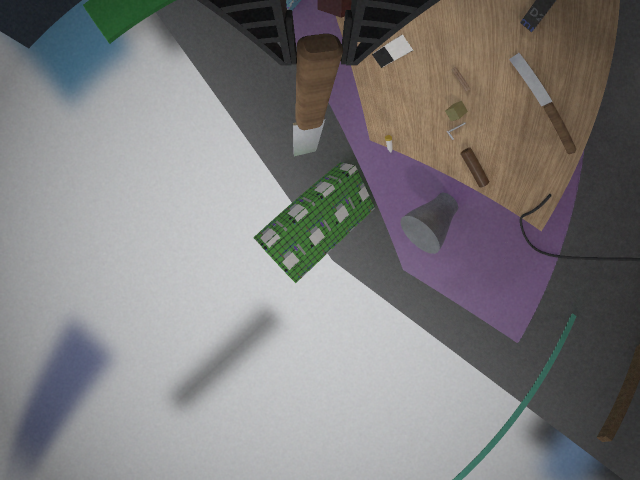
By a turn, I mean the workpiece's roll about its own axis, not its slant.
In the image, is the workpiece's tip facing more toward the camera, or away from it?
Away
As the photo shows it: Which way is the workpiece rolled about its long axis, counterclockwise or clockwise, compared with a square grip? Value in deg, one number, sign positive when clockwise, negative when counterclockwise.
-15
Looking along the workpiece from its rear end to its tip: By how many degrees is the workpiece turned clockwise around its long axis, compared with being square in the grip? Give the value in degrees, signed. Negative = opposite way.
-15
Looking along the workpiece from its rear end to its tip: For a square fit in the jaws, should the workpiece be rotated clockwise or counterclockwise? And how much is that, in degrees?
15° clockwise
